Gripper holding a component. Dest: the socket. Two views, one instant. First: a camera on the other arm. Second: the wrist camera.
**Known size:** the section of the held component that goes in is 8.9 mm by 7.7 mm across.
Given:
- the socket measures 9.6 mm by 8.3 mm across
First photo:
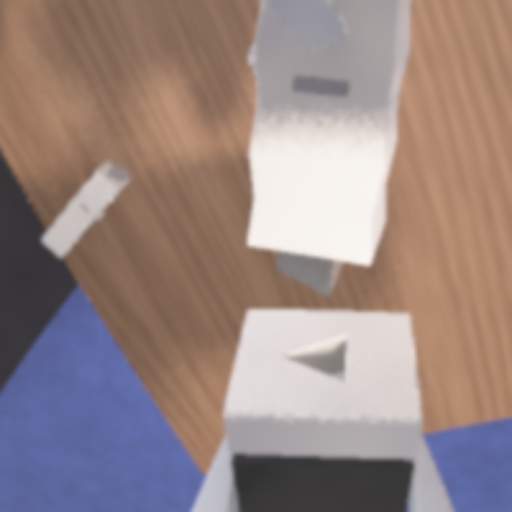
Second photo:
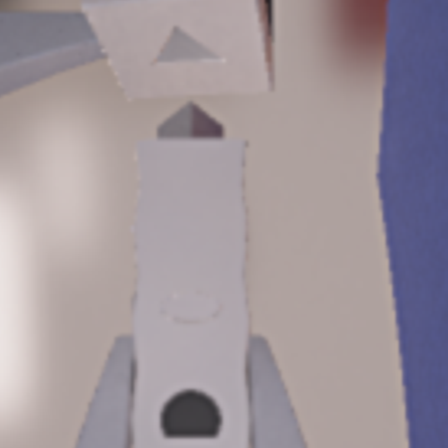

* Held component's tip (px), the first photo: (316, 276)
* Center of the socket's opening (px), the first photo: (325, 356)
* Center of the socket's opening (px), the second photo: (184, 51)
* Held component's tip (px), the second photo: (190, 117)
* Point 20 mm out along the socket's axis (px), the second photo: (176, 180)
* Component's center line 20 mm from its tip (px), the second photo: (190, 265)
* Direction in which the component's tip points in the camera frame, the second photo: [0.00, -0.98, 0.18]
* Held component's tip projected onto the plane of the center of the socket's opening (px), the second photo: (194, 45)
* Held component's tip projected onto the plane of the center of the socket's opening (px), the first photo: (316, 349)
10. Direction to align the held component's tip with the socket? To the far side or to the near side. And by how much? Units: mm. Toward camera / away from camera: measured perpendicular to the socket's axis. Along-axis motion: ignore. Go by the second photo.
1.6 mm to the far side
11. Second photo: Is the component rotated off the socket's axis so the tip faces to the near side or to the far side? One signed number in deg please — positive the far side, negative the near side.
-3.7
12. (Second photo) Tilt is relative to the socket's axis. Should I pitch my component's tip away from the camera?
Yes.
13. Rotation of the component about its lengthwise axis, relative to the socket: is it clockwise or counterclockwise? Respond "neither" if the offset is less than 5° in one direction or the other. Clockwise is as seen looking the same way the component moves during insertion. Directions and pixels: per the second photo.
Clockwise
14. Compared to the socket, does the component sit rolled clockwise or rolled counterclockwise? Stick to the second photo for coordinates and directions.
Clockwise
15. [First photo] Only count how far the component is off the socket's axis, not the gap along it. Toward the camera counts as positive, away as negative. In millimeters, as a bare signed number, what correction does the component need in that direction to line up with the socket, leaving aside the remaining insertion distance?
1.7
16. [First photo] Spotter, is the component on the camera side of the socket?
No
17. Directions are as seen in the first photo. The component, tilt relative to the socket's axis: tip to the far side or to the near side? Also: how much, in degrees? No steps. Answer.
1.8° to the near side
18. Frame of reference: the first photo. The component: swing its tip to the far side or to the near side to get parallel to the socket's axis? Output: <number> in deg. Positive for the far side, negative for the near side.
1.8
